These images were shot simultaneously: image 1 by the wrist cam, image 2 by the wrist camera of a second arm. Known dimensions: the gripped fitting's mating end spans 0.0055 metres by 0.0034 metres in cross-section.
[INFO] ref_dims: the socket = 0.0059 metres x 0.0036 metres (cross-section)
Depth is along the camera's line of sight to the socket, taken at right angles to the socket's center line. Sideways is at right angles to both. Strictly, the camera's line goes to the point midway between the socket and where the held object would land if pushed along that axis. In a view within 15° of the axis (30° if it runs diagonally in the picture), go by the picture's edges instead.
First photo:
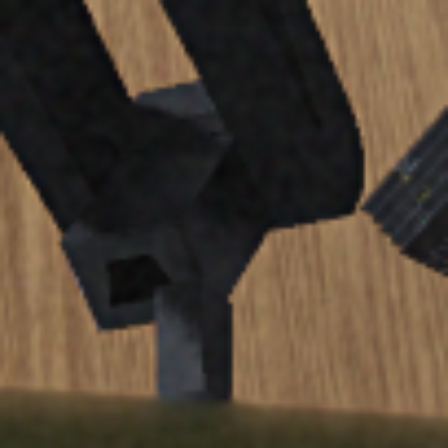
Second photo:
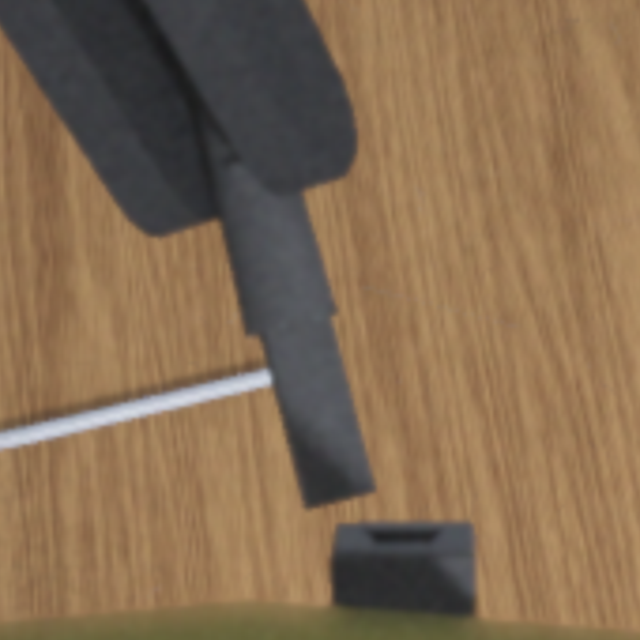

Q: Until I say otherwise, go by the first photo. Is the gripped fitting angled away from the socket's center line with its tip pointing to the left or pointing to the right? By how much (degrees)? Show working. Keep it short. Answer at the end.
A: Tip at [188, 296]
10 mm back along its center line: [187, 391]
If it were straight, that would be at [140, 370]
The difference has a component of 50.8 px to the right
At about 14.42 px/mm, that's 50.8 / 14.42 = 3.5 mm
Its back end leans asin(3.5 / 10) = 20° that way, so its tip points to the left
Final answer: 20° left
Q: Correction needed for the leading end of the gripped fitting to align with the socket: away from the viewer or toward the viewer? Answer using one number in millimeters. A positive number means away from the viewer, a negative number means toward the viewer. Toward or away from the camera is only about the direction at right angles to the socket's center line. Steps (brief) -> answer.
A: The first photo: tip at [188, 296], socket at [137, 279]
The second photo: tip at [337, 502], socket at [403, 536]
Let g be the gap along the axis, d the offset away from the first photo's camera, and s the offset to the right in the first photo
s ≈ 3.8 mm
In the first photo it looks -1.1 mm out along the axis: 0.61 g + 0.79 d - 0.01 s = -1.1
In the second photo it looks 2.5 mm out along the axis: 0.96 g + 0.18 d + 0.23 s = 2.5
Solving: g = 2.3 mm, d = -3.1 mm
Final answer: 3.1
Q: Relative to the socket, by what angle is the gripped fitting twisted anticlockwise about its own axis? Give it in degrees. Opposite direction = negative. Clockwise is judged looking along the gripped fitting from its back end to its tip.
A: -3
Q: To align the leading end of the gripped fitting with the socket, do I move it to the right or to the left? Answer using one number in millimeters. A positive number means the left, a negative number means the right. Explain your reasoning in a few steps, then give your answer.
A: Tip at [188, 296], socket at [137, 279]
Gap along the axis ≈ 2.3 mm
Pushed straight in, it lands at [198, 280]
Its miss has a component of 51.2 px to the right
Scale that way ≈ 13.6 px/mm
Offset = 51.2 / 13.6 = 3.8 mm
Final answer: 3.8
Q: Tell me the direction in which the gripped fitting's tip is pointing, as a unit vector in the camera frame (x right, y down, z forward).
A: [-0.01, -0.62, 0.78]
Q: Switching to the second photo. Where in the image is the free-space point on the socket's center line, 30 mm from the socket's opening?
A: [399, 120]
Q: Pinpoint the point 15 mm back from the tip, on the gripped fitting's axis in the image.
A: [286, 302]
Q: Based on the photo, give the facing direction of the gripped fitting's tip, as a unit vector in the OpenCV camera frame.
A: [0.25, 0.97, -0.01]
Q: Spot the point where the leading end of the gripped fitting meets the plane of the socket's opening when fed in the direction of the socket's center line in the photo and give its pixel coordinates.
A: [338, 533]
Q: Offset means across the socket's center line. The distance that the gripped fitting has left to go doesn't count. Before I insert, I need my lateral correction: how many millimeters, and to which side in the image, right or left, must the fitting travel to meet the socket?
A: 4.8 mm, right
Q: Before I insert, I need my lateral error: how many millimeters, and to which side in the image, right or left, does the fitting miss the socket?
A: 4.8 mm, left
